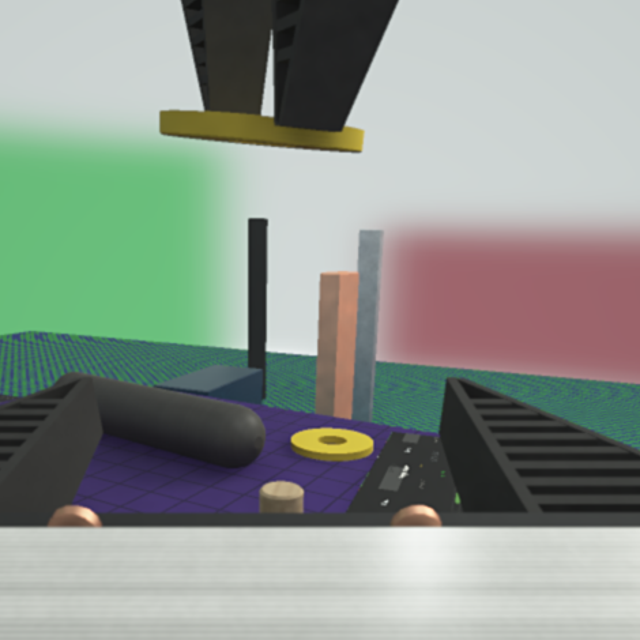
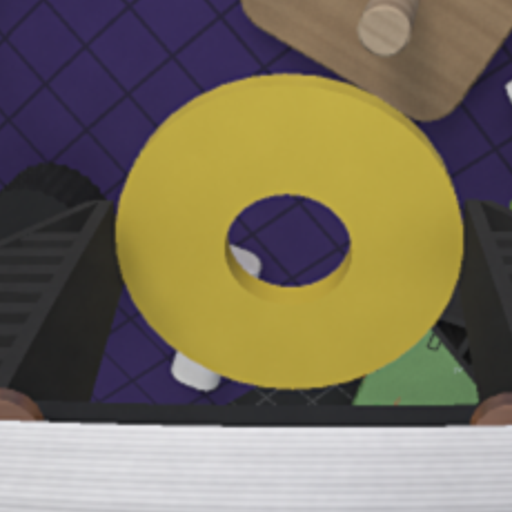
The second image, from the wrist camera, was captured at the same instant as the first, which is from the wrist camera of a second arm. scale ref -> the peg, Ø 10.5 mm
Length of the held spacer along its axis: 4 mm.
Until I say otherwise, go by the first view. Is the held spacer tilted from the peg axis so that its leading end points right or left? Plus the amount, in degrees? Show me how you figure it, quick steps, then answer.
Leading end at (262, 144)
10 mm back along its center line: (265, 89)
If it were straight, that would be at (262, 90)
The difference has a component of 2.5 px right
At about 4.97 px/mm, that's 2.5 / 4.97 = 0.5 mm
Its tail end leans asin(0.5 / 10) = 3° that way, so its leading end points left
Answer: 3° left

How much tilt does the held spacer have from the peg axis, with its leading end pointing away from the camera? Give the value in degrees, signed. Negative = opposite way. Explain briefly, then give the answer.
If it were straight, the held spacer would be seen about 99° from end-on
It's seen about 91° from end-on
Its tail end leans 99 - 91 = 8° closer to the camera, so its leading end points farther from the camera
Answer: +8

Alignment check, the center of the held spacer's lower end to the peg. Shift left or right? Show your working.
Leading end at (262, 144), peg at (281, 488)
Gap along the axis ≈ 75.8 mm
Pushed straight on, it lands at (259, 484)
Its miss has a component of 22.2 px left
Scale that way ≈ 4.16 px/mm
Offset = 22.2 / 4.16 = 5.3 mm
Answer: Right

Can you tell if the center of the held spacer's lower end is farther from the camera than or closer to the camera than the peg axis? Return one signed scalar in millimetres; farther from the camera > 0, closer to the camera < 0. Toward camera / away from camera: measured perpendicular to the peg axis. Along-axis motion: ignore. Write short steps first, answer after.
The first view: leading end at (262, 144), peg at (281, 488)
The second view: leading end at (289, 234), peg at (383, 32)
Let g be the gap along the axis, d the offset away from the first view's camera, and s the offset to the right in the first view
s ≈ -5.3 mm
In the first view it looks 70.9 mm out along the axis: 0.93 g + 0.38 d + 0.01 s = 70.9
In the second view it looks -2.5 mm across the axis (right is positive): -1.0 d + 0.05 s = -2.5
Solving: g = 75.4 mm, d = 2.2 mm
Answer: +2.2

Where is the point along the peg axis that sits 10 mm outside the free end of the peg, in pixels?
(282, 448)

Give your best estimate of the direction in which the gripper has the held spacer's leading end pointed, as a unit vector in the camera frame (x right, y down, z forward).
[-0.08, 0.91, 0.40]

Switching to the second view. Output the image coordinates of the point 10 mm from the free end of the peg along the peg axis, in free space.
(378, 46)

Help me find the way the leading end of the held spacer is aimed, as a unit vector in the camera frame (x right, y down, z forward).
[0.00, -0.52, 0.86]

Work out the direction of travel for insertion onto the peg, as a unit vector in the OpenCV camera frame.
[0.15, -0.51, 0.85]

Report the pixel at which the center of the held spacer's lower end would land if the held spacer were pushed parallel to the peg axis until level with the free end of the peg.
(363, 51)
